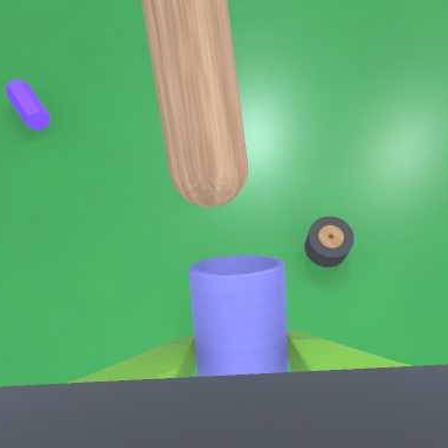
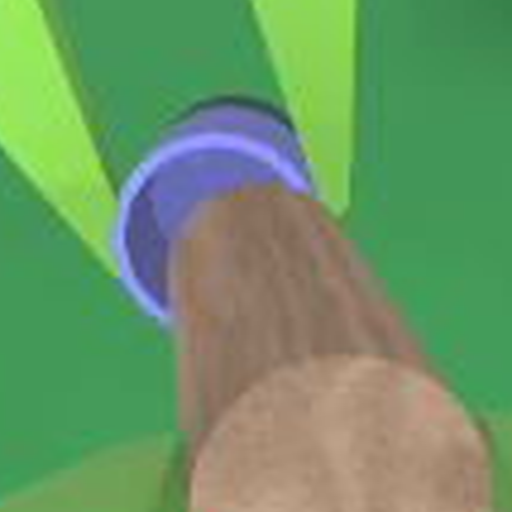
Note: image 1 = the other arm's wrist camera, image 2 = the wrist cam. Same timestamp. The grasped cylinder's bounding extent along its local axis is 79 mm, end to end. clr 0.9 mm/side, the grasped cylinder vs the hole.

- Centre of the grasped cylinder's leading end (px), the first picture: x=214, y=206
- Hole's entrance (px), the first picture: x=236, y=264
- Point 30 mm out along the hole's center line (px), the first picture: x=229, y=135
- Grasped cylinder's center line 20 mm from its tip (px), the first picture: x=201, y=119
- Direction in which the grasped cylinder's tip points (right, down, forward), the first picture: [0.13, 0.97, 0.19]
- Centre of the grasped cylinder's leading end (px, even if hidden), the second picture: x=254, y=255
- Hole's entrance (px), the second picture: x=215, y=236
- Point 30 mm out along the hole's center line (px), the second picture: x=200, y=285
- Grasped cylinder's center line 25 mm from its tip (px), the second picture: x=273, y=307
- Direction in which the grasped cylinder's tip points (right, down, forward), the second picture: [-0.14, -0.15, 0.98]
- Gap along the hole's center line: 14 mm
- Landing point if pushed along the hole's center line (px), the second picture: x=257, y=234
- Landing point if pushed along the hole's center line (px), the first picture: x=218, y=264
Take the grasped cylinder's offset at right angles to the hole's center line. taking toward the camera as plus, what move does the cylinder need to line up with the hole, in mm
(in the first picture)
+1 mm
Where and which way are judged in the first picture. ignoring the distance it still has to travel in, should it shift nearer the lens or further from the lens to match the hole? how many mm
nearer the lens, 1 mm
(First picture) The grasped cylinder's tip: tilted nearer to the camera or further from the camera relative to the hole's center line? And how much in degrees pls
3° nearer
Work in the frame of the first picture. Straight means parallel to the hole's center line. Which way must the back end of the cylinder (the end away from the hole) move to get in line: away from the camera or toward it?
Toward it
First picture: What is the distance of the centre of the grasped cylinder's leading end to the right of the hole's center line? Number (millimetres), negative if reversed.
-4
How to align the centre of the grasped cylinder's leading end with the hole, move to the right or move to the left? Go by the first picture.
Right
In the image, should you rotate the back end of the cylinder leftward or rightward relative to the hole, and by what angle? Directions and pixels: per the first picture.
Rightward, 4°
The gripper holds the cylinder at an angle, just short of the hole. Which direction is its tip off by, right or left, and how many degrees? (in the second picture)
Left, 5 degrees
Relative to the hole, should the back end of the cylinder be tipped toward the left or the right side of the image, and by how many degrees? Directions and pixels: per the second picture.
Toward the left side, 5 degrees
